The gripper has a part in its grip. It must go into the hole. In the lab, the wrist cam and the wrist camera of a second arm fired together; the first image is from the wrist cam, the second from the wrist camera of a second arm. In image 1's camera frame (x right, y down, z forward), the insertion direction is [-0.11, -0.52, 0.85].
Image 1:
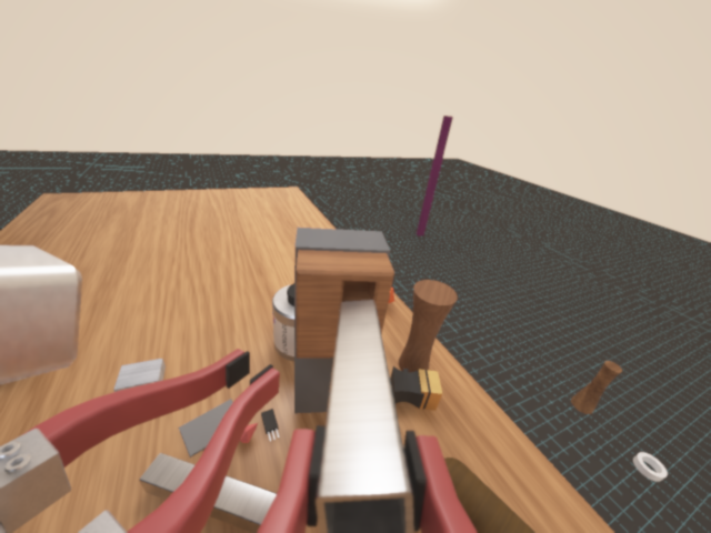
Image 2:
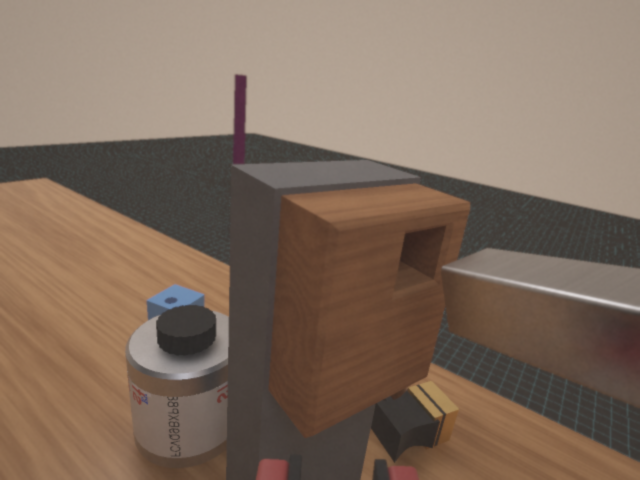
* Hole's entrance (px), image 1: [358, 296]
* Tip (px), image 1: [358, 317]
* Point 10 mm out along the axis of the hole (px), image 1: [360, 306]
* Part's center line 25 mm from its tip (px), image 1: [359, 337]
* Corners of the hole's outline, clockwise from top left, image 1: [344, 282], [376, 283], [372, 309], [341, 308]
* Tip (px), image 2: [470, 289]
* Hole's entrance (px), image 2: [423, 260]
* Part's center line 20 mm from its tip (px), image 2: [535, 306]
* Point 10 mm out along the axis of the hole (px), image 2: [448, 273]
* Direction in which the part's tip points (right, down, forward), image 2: [-0.47, -0.10, 0.88]
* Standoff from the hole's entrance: 19.6 mm
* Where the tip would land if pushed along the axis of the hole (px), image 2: [418, 262]
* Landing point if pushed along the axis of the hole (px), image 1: [355, 296]

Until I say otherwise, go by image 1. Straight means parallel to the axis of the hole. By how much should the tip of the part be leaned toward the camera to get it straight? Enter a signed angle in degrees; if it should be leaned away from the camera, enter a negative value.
18°

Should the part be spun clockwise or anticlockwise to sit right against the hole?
clockwise

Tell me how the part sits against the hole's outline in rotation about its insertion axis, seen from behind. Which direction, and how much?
Counterclockwise, 9 degrees

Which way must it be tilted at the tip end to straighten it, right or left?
left

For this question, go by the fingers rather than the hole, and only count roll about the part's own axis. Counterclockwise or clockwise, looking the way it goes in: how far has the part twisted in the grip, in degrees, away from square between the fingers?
counterclockwise, 8 degrees

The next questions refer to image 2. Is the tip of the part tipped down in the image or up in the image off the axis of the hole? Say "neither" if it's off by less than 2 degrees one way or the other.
Down

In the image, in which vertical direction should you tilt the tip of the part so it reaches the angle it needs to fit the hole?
Up
